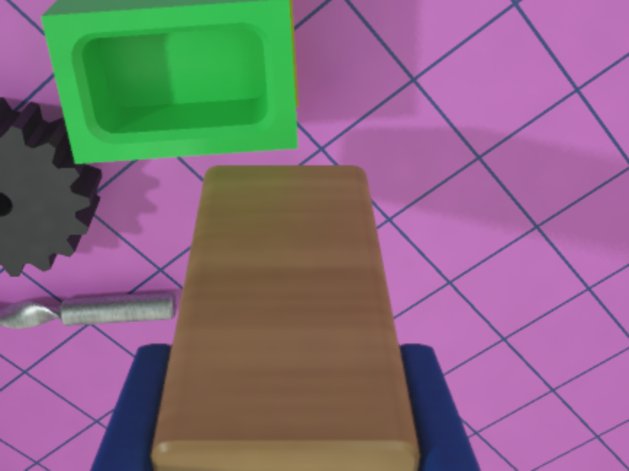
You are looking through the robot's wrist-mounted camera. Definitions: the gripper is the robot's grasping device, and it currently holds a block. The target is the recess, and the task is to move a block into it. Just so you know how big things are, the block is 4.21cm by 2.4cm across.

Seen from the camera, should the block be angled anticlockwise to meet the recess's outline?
Yes
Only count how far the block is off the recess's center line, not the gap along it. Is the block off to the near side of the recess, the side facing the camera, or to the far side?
far
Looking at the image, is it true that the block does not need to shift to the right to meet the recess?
Yes
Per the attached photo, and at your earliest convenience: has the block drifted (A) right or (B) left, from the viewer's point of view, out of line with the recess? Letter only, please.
A
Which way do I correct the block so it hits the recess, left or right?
left
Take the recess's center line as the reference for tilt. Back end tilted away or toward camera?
away
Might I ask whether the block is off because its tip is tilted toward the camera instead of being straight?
Yes
